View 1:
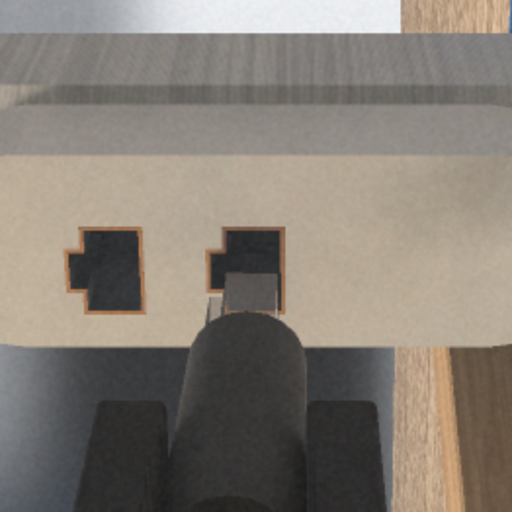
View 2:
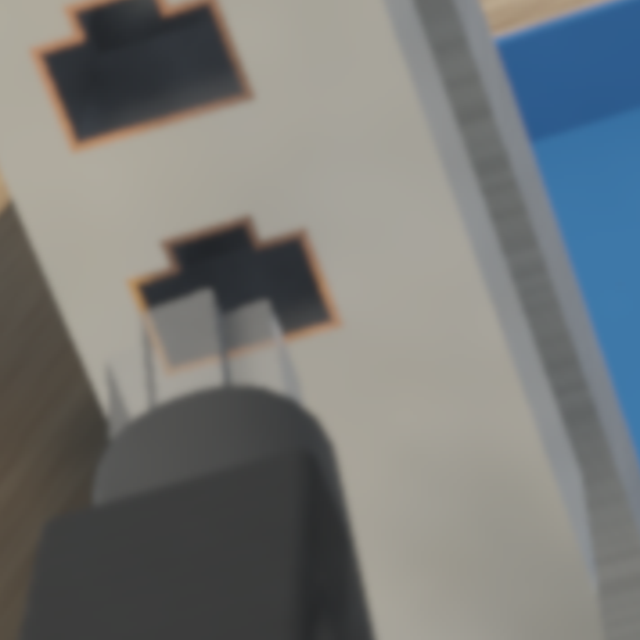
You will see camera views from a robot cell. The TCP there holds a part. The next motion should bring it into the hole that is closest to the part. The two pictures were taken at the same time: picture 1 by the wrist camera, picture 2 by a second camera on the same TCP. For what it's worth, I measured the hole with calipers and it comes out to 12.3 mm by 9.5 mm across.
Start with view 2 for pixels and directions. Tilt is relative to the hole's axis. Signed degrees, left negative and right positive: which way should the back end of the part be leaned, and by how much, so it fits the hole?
-6.7°
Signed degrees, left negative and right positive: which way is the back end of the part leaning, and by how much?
+6.7°
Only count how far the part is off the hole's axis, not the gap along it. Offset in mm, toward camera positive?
-0.9 mm
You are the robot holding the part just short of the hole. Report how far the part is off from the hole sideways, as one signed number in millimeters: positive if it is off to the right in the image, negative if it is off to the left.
-1.7 mm
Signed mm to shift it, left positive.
-1.7 mm
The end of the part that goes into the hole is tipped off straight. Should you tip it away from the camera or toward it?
toward
